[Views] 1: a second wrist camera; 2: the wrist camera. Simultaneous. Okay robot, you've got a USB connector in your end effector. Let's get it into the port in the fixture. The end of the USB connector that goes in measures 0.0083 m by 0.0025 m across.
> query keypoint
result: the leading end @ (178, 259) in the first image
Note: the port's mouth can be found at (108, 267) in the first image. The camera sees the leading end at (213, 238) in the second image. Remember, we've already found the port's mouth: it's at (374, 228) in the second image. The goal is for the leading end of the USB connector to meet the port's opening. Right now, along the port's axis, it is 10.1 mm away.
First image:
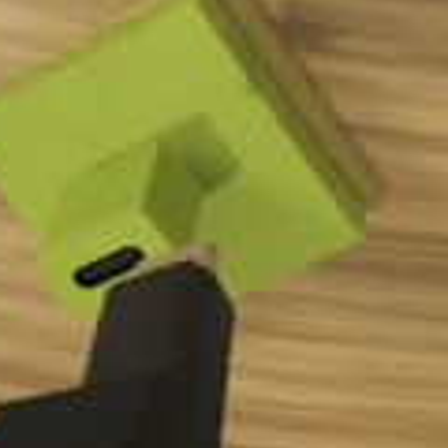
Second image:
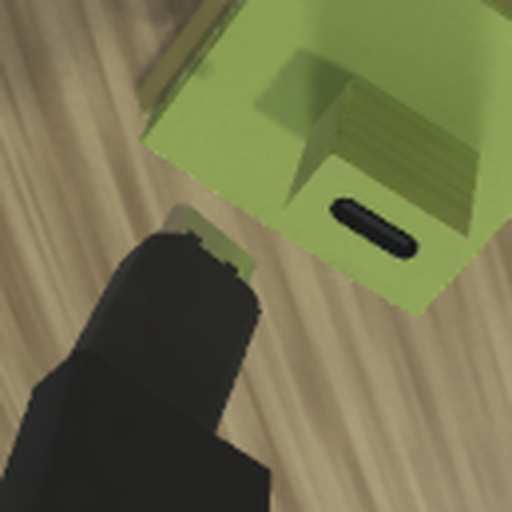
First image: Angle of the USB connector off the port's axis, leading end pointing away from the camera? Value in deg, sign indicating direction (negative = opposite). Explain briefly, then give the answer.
Leading end at (178, 259)
10 mm back along its center line: (166, 324)
If it were straight, that would be at (163, 325)
The difference has a component of 1.6 px closer to the camera
At about 9.17 px/mm, that's 1.6 / 9.17 = 0.2 mm
Its rear end leans asin(0.2 / 10) = 1° that way, so its leading end points farther from the camera
=> 1
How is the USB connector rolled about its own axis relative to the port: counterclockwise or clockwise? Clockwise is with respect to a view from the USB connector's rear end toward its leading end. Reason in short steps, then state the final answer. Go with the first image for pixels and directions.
Across its leading end, its midline runs from (138, 272) to (219, 246)
Matched to the port, that would run from (141, 277) to (216, 241)
So it's rolled about 8° clockwise
=> Clockwise
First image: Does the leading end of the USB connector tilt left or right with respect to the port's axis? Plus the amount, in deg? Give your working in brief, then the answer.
Leading end at (178, 259)
10 mm back along its center line: (166, 324)
If it were straight, that would be at (163, 325)
The difference has a component of 2.2 px right
At about 12.14 px/mm, that's 2.2 / 12.14 = 0.2 mm
Its rear end leans asin(0.2 / 10) = 1° that way, so its leading end points left
=> Left, 1°
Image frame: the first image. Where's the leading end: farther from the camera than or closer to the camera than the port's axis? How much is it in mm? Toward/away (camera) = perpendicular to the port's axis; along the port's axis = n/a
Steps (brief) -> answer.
The first image: leading end at (178, 259), port at (108, 267)
The second image: leading end at (213, 238), port at (374, 228)
Let g be the gap along the axis, d the offset away from the first image's camera, and s the offset to the right in the first image
s ≈ 6.1 mm
In the first image it looks -2.7 mm out along the axis: 0.6 g + 0.8 d - 0.03 s = -2.7
In the second image it looks 3.9 mm out along the axis: 0.57 g - 0.27 d - 0.77 s = 3.9
Solving: g = 10.0 mm, d = -10.7 mm
=> Closer, 10.7 mm
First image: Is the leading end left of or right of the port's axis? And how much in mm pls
Right, 6.1 mm
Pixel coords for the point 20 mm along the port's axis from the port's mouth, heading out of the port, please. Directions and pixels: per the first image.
(71, 394)
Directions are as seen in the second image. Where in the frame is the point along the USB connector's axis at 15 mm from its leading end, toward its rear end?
(161, 351)
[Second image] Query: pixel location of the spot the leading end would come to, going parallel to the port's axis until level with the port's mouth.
(240, 173)
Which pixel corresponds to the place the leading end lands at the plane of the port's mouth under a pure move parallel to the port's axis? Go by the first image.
(191, 201)
